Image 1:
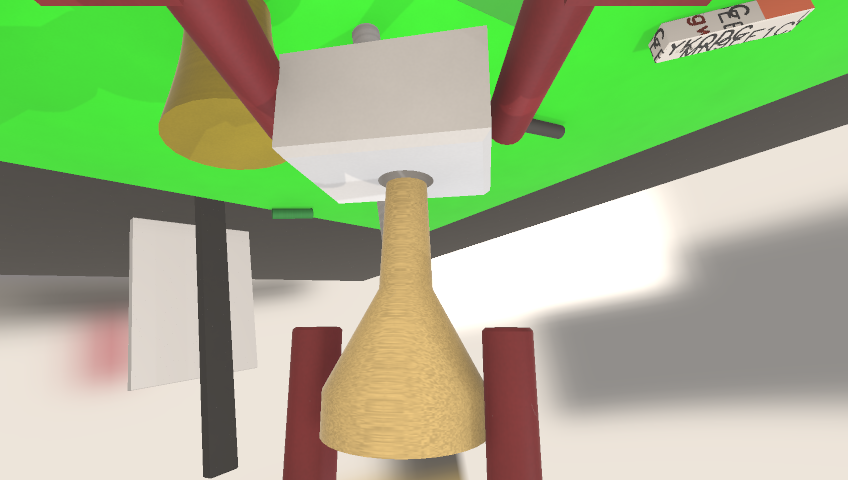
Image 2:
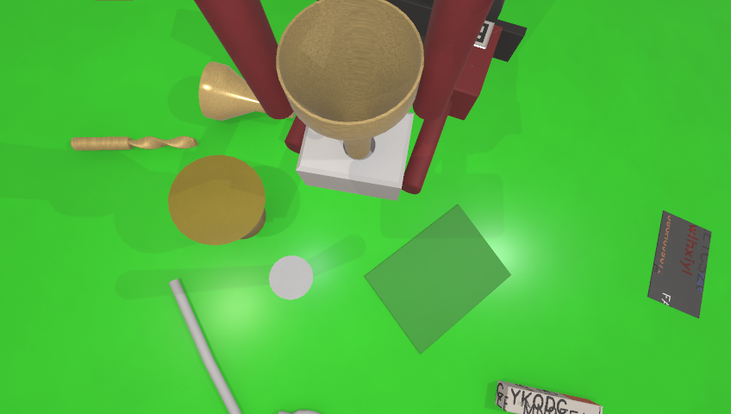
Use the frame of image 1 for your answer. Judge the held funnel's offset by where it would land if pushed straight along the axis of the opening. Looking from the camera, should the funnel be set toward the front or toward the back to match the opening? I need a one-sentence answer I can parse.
It should be set toward the front.
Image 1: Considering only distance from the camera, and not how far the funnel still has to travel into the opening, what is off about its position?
It is too far from the camera
